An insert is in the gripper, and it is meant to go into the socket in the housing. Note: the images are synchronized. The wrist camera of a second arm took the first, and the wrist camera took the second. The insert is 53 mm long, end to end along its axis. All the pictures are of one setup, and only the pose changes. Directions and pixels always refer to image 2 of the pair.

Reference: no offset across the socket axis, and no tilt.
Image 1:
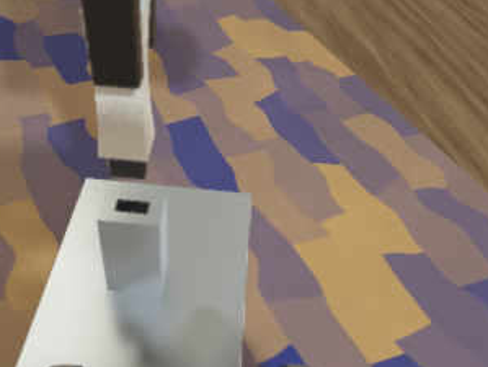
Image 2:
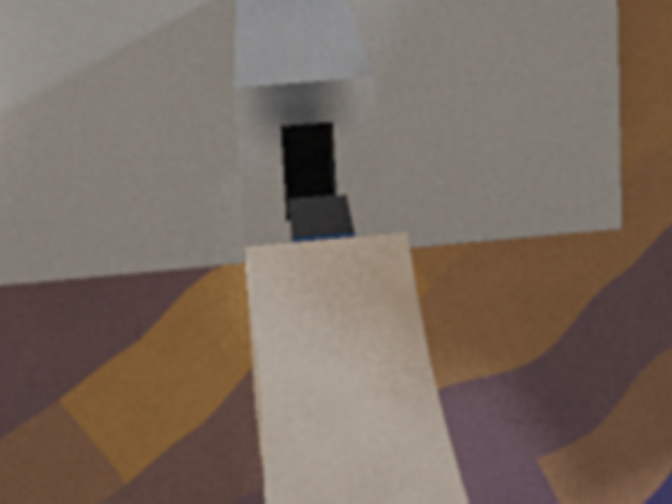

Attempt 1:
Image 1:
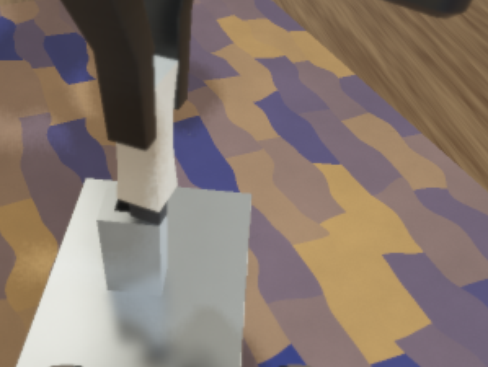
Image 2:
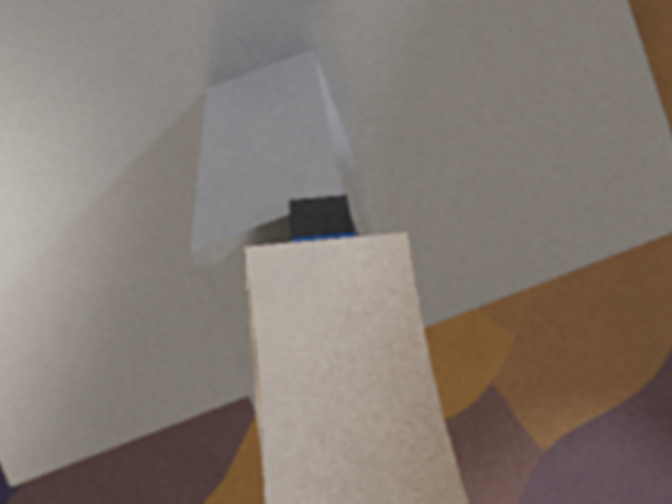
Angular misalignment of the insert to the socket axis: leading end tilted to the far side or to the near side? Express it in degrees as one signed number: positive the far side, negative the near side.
0
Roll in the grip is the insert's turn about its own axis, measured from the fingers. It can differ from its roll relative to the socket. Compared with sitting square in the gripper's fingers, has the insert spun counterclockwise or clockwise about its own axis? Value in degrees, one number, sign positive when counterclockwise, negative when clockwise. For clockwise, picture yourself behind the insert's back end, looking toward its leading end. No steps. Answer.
0
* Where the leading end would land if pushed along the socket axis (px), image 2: (320, 246)
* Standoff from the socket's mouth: 0.3 mm

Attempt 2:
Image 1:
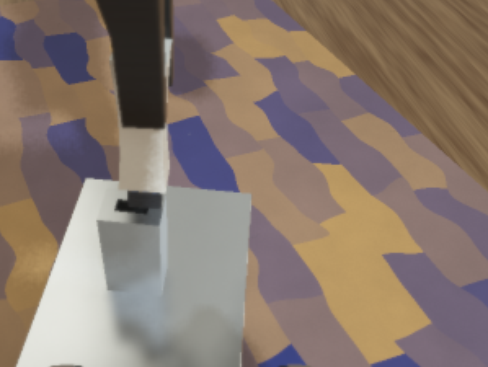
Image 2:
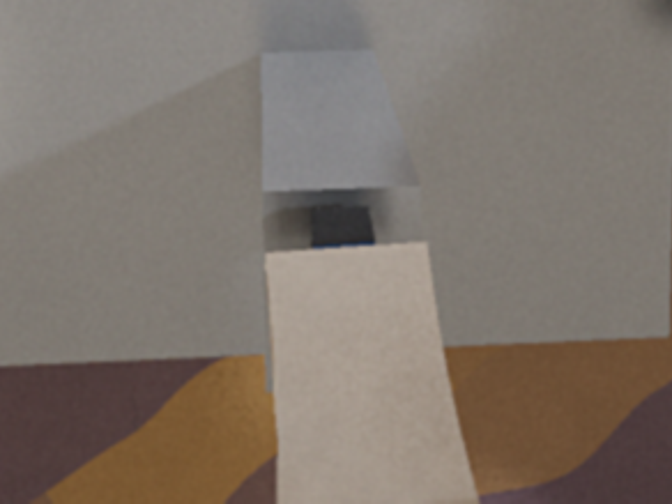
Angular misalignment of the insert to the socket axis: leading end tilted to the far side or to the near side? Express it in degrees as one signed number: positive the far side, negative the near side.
1
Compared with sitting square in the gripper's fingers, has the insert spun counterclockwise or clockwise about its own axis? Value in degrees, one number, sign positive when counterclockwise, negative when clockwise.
0
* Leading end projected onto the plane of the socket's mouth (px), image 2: (340, 246)
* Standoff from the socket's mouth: 2.2 mm

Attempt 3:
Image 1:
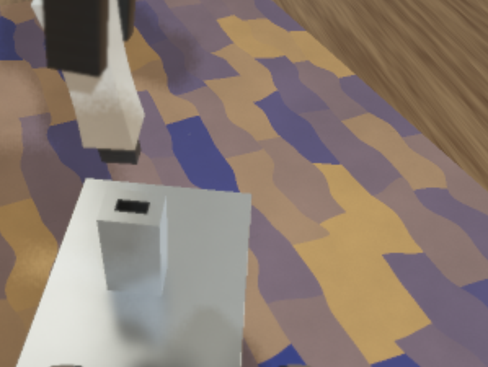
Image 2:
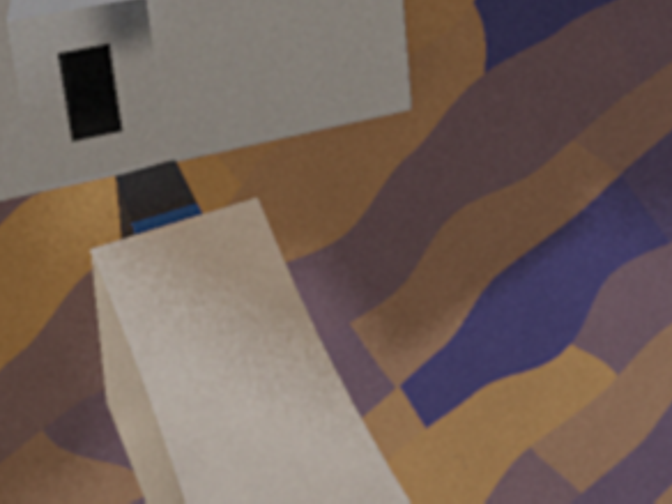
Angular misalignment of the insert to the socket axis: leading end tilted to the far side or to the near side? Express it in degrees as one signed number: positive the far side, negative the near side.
-5
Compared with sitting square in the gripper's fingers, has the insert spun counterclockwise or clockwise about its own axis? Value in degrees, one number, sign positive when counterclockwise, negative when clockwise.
-1
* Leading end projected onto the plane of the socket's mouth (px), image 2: (132, 90)
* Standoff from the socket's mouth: 24.4 mm
